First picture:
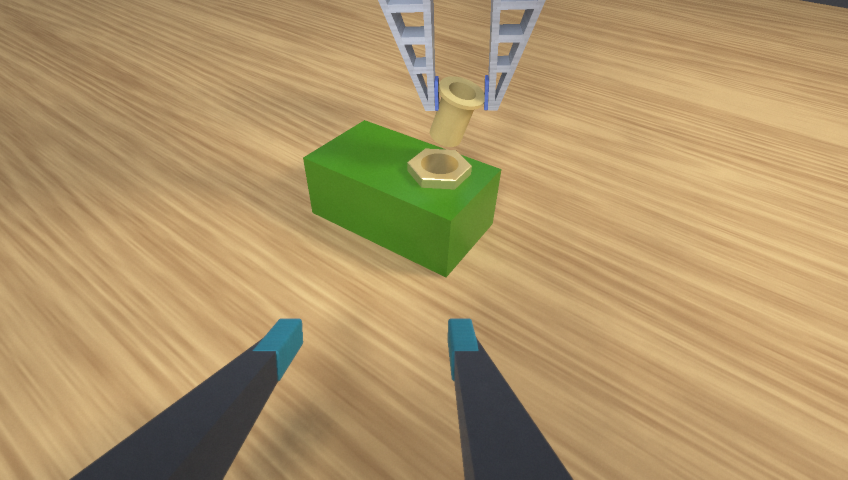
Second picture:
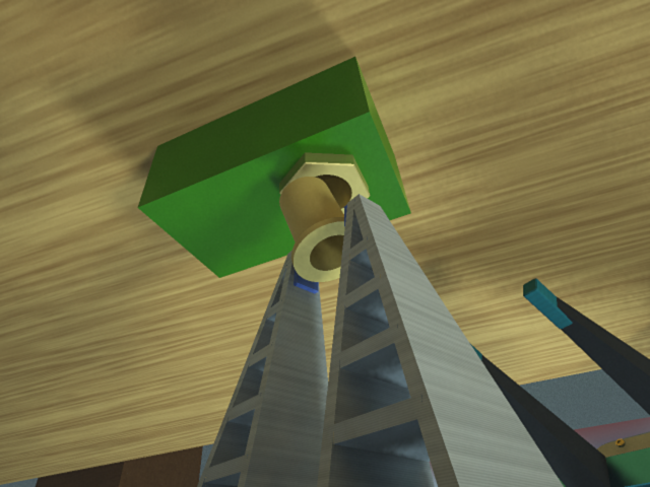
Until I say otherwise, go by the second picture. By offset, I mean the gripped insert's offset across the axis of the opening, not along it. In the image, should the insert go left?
No

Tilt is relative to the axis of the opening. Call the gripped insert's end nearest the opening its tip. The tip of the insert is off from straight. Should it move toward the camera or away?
toward

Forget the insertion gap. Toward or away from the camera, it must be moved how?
Away from the camera

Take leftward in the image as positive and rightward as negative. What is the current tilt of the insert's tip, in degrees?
15°

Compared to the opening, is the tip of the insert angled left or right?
Left.
